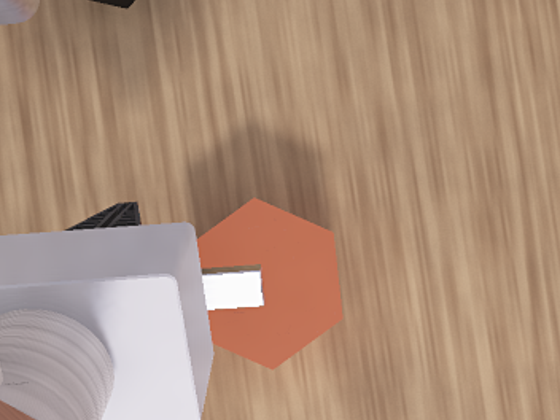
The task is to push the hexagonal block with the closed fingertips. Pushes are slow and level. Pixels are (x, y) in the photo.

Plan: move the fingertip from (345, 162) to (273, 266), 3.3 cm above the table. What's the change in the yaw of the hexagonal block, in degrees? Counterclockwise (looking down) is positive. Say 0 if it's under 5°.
0
